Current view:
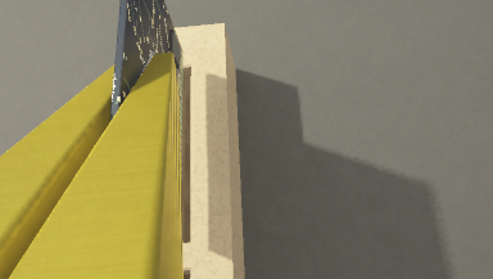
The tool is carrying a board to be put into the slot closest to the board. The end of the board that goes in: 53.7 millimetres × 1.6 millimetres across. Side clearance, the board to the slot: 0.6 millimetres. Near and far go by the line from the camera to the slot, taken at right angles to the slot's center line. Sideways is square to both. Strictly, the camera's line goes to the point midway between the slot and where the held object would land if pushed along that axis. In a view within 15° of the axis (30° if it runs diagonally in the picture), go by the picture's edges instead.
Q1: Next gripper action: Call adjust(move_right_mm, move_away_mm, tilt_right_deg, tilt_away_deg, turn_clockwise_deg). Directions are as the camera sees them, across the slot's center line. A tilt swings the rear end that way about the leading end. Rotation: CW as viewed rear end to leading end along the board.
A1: adjust(-0.2, -0.5, 0, 0, 0)
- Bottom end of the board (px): (179, 132)
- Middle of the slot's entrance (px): (185, 146)
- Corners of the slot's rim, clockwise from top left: (182, 66), (190, 66), (190, 241), (180, 242)
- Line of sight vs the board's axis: 25 deg

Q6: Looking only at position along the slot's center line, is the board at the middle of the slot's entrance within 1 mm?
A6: No
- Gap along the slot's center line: 10.2 mm
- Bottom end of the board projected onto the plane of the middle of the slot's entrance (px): (185, 145)
